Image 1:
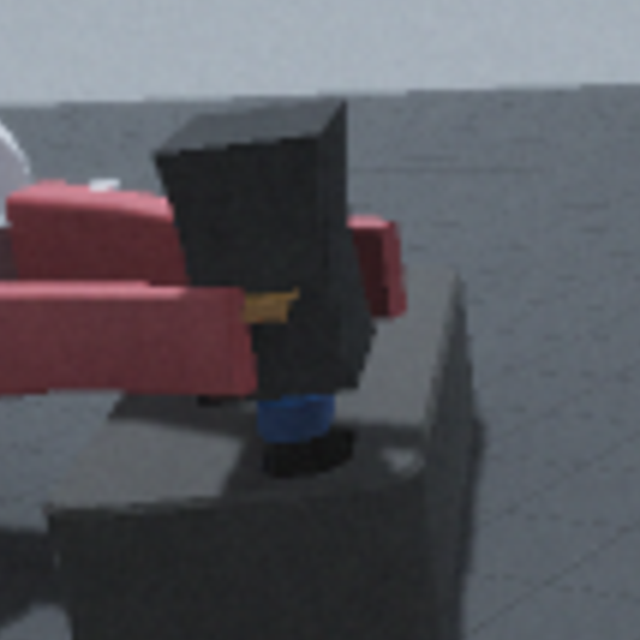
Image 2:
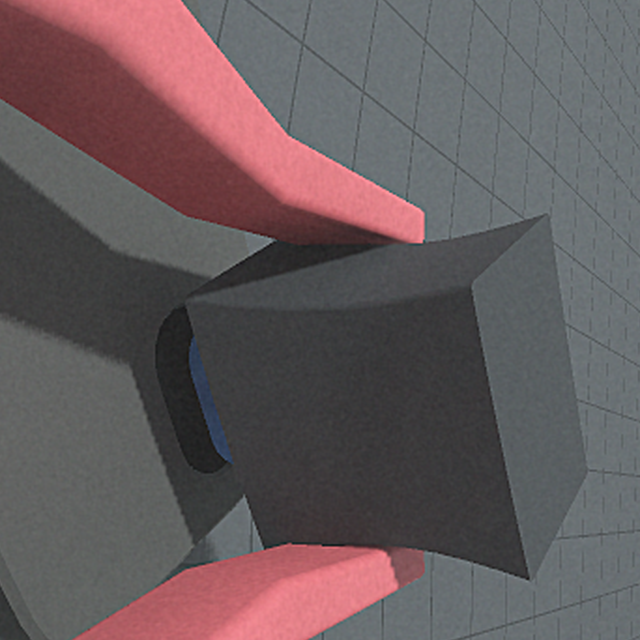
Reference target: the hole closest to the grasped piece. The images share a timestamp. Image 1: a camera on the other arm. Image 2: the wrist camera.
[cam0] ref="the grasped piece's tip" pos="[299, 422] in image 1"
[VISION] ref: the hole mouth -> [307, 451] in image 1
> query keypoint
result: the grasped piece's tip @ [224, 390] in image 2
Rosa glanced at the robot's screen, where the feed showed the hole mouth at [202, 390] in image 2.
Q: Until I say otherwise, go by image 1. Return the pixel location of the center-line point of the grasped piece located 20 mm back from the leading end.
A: [275, 268]

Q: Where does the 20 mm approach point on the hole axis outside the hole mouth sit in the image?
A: [284, 298]

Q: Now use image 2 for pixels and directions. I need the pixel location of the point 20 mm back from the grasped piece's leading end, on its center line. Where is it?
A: [377, 392]

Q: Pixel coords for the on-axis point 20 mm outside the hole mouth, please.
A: [348, 392]

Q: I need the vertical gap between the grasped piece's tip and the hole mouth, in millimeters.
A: 4

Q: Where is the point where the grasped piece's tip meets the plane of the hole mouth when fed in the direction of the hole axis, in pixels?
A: [198, 390]

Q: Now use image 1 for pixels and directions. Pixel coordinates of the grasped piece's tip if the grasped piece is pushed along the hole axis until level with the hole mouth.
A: [303, 451]

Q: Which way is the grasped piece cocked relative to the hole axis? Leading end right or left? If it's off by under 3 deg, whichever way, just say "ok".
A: ok

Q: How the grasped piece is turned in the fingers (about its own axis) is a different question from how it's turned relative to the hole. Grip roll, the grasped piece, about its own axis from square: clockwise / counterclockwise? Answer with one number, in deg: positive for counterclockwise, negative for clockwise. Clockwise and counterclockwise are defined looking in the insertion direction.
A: 27

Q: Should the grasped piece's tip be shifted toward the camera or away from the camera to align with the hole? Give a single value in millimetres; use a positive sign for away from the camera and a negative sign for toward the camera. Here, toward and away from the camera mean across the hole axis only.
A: 0
